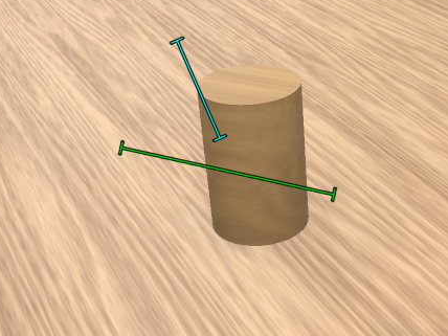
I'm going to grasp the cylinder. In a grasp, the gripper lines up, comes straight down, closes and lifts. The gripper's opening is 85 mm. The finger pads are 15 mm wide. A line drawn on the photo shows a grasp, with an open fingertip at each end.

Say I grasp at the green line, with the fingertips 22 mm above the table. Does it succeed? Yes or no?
Yes
